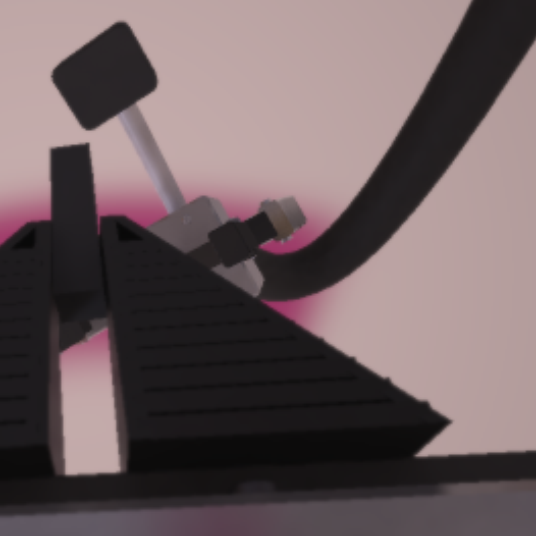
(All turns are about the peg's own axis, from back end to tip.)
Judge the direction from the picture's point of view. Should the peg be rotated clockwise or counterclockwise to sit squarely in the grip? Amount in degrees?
clockwise, 4 deg
